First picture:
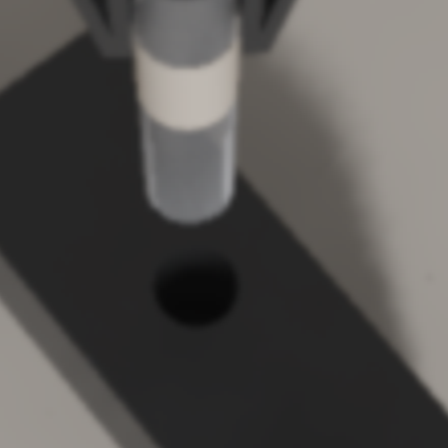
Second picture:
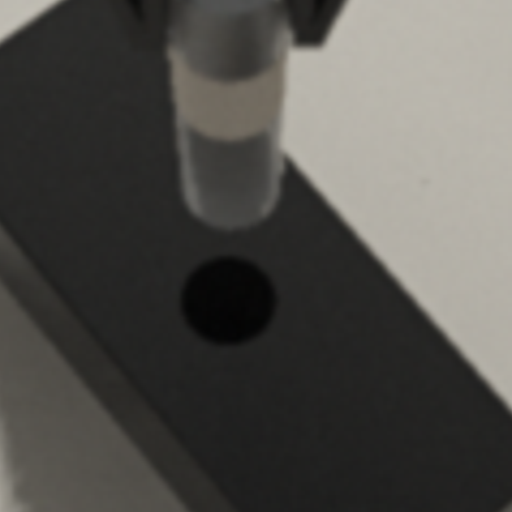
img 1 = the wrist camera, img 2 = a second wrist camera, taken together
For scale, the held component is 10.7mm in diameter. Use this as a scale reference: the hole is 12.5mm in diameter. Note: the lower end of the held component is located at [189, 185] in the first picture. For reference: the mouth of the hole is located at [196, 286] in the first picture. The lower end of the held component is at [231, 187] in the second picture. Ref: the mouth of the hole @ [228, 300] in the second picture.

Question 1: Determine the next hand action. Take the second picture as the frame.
Shift the held component 0.7 mm left. Then guide it straight in.
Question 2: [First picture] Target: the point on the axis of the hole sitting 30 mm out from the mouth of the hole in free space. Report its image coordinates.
[195, 205]
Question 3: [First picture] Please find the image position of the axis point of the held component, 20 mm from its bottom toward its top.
[187, 107]
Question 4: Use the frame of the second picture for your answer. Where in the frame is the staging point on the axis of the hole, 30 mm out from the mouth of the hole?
[225, 207]
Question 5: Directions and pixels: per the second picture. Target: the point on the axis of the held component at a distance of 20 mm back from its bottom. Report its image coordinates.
[230, 110]
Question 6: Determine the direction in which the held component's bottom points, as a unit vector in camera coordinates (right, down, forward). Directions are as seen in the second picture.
[0.00, 0.23, 0.97]
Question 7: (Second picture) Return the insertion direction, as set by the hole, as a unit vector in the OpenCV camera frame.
[0.00, 0.26, 0.96]
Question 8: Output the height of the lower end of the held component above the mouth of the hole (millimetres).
35.9
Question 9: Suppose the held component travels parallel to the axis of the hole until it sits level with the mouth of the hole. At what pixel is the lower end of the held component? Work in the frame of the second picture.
[233, 301]
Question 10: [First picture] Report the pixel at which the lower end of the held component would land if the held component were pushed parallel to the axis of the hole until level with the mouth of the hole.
[191, 286]
